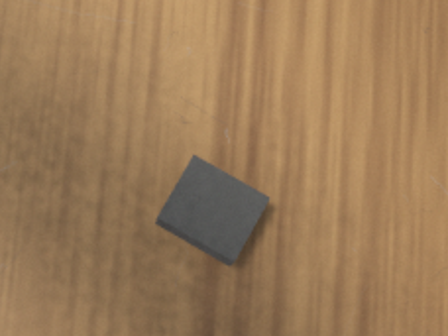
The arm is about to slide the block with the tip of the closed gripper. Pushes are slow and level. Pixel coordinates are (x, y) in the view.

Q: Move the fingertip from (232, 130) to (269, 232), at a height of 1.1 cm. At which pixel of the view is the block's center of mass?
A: (211, 211)

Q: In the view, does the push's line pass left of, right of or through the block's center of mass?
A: Right of it

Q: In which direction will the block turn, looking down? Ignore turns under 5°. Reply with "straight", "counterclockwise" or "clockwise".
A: clockwise
